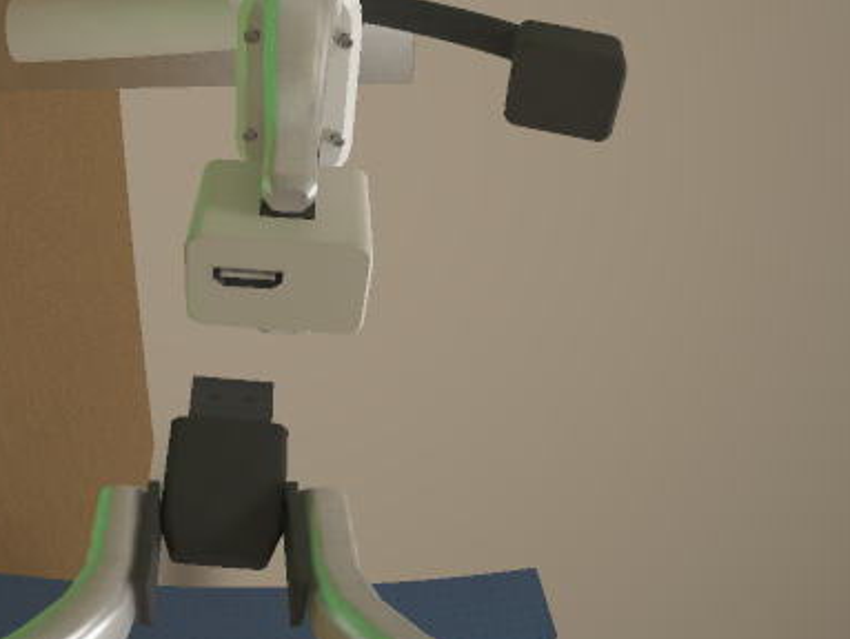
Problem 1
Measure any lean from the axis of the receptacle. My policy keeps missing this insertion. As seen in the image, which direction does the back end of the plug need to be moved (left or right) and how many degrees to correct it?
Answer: Left, 3 degrees
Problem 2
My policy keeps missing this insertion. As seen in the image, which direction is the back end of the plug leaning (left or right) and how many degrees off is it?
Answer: Right, 3 degrees
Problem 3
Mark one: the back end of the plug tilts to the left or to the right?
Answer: right
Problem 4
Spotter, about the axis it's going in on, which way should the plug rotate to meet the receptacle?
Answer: Counterclockwise
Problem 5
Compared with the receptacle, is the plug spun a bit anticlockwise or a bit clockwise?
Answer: clockwise
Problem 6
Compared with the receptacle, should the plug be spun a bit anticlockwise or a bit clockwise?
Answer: anticlockwise
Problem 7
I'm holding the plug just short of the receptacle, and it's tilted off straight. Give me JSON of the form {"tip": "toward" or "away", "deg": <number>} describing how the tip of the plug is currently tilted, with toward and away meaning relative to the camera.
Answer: {"tip": "toward", "deg": 10}
